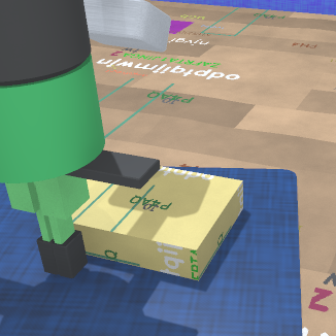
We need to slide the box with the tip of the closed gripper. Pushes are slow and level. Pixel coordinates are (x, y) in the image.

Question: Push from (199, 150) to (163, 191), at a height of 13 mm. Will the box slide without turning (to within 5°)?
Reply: Yes
